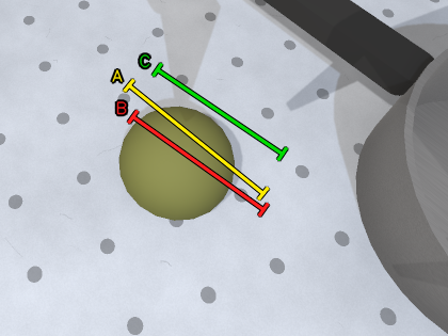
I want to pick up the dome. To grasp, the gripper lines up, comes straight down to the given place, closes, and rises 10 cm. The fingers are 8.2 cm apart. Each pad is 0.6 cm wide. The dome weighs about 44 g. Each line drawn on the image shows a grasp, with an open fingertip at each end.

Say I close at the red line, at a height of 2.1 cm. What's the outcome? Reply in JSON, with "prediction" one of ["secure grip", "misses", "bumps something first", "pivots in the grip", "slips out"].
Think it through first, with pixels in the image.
Open fingertips: [132, 116] and [263, 209]
Way in: clear.
The fingers overlap it by 1.2 cm from their tips.
They meet a corner or a slope.
That's too steep for friction to hold.
Answer: {"prediction": "slips out"}
